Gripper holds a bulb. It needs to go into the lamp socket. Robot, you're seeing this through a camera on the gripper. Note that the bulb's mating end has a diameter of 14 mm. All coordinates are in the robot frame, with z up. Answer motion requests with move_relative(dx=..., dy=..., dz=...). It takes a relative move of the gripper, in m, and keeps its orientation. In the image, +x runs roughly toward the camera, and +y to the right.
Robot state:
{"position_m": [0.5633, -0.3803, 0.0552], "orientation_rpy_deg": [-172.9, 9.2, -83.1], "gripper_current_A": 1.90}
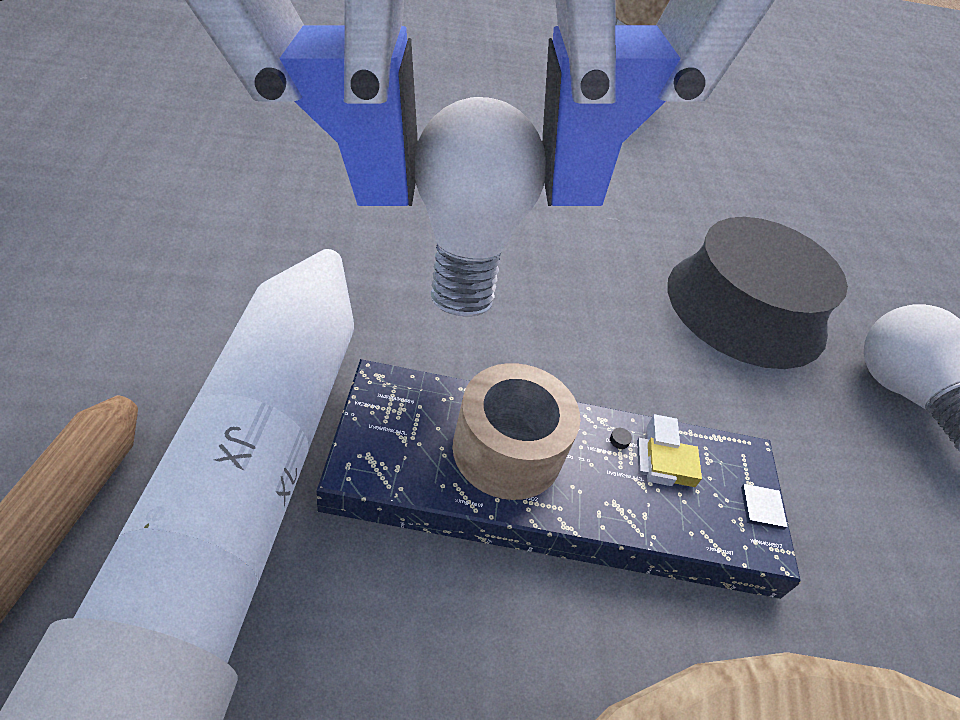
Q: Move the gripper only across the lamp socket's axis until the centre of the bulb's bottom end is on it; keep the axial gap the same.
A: move_relative(dx=0.0237, dy=0.0161, dz=0.0000)
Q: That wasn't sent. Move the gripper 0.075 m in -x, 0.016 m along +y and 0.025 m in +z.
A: move_relative(dx=-0.0750, dy=0.0160, dz=0.0250)
